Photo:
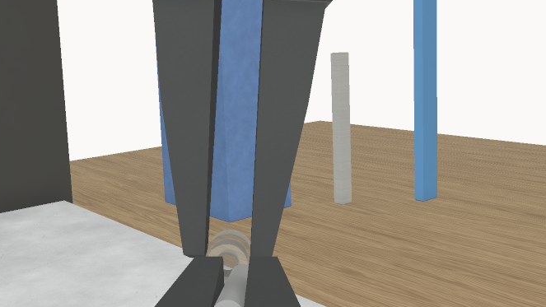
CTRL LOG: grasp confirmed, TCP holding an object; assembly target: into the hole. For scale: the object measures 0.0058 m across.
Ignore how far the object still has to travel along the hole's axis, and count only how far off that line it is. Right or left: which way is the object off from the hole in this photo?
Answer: It's off to the right.

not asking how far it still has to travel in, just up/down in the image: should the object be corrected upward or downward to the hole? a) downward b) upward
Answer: b

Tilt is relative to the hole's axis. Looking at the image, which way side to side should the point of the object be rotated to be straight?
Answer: Left

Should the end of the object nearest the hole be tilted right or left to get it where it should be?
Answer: left

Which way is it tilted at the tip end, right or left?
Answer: right
